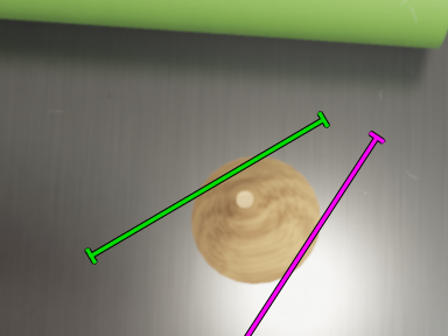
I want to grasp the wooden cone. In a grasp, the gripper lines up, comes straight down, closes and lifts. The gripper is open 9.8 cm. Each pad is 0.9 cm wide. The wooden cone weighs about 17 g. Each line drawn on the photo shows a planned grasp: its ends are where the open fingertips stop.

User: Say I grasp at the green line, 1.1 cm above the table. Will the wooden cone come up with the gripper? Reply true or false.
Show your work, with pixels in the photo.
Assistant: Open fingertips: (91, 255) and (323, 119)
Way in: clear.
The fingers overlap it by 1.0 cm from their tips.
They meet a corner or a slope.
That's too steep for friction to hold.
Answer: false
